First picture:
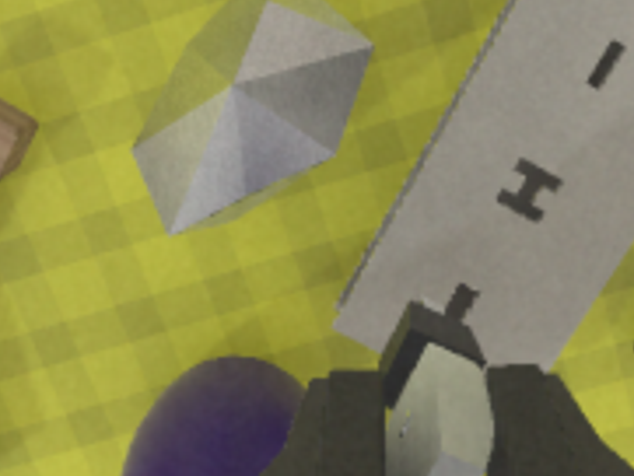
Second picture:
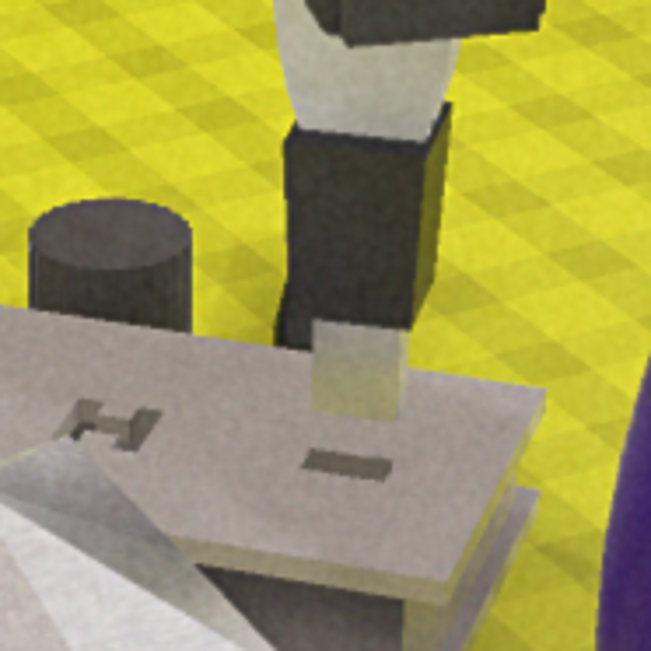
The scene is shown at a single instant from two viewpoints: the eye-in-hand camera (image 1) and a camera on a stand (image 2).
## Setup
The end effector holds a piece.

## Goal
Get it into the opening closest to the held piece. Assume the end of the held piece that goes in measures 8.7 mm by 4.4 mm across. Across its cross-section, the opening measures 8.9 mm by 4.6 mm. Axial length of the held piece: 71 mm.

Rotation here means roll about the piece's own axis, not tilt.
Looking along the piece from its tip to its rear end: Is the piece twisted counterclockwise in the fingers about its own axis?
Yes
